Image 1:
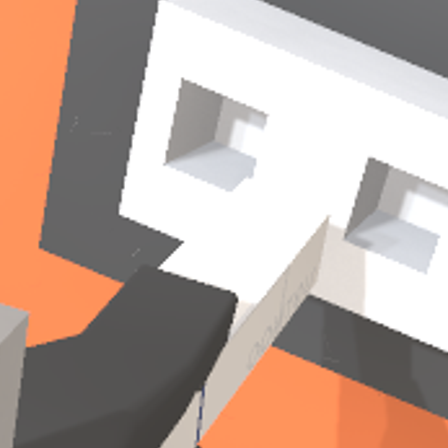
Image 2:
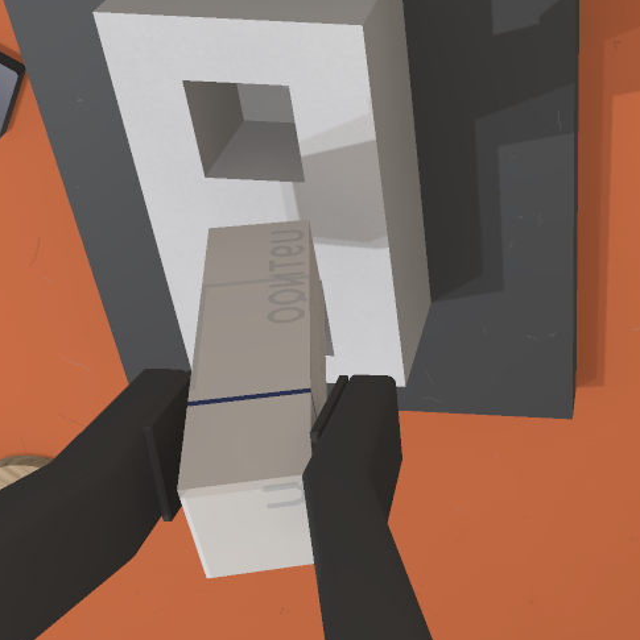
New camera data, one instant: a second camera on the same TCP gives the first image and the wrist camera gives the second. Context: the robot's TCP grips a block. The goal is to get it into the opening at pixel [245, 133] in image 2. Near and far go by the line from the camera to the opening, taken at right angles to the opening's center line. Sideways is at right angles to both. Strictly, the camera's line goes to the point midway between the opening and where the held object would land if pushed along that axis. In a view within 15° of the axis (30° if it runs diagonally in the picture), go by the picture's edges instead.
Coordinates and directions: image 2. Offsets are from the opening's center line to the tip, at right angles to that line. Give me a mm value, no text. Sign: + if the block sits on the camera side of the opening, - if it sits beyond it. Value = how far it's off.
-12.3
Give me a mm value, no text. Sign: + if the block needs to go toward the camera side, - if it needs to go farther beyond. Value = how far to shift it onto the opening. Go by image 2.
12.3
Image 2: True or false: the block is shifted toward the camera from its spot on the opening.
False
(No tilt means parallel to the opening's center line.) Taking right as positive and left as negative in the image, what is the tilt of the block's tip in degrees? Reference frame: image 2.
-12°
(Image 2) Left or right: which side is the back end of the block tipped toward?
Right
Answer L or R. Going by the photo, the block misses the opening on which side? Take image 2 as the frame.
R
